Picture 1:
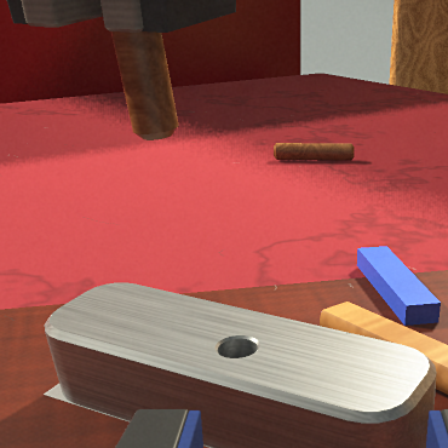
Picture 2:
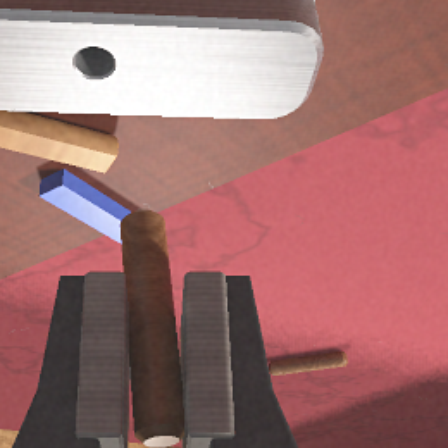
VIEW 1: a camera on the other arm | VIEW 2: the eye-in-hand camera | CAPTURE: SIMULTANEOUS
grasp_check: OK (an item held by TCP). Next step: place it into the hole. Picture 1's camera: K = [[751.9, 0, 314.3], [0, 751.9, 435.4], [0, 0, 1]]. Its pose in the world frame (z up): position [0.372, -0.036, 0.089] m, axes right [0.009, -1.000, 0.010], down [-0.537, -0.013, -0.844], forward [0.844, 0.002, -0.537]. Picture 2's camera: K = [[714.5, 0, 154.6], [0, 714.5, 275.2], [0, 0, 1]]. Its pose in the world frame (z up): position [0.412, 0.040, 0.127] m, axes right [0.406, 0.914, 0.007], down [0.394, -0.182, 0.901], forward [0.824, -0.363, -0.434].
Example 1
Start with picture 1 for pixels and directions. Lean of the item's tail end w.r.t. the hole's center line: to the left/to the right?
left

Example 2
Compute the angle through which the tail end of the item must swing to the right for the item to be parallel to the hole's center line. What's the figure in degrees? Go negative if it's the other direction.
+3

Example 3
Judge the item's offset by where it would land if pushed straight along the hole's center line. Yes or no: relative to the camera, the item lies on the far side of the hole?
Yes

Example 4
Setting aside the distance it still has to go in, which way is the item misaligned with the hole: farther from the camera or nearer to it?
Farther

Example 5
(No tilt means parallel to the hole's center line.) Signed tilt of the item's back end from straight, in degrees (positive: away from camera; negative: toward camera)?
+2°

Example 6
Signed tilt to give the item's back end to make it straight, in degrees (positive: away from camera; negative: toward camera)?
-2°

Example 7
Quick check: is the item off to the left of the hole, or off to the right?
It's off to the left.

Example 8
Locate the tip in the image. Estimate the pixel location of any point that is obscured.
(157,136)

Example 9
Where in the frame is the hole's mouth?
(237,346)

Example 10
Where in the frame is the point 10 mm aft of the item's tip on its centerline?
(145,75)

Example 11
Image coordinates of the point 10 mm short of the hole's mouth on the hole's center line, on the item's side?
(232,303)

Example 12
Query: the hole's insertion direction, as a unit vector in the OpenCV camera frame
[0.03, 0.80, 0.60]

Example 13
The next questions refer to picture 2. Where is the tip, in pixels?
(142,217)

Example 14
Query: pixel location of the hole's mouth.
(94,63)

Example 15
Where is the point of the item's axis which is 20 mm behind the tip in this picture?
(150,316)

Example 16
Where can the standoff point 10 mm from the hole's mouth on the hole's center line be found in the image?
(92,97)

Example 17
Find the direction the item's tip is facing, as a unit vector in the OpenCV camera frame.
[-0.08, -0.86, 0.51]

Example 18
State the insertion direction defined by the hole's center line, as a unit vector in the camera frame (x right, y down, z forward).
[-0.01, -0.86, 0.51]

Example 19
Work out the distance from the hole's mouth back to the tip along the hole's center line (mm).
42.5 mm

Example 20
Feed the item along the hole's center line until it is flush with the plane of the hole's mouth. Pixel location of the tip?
(141,53)

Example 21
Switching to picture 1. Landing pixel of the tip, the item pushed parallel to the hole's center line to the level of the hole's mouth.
(189,343)
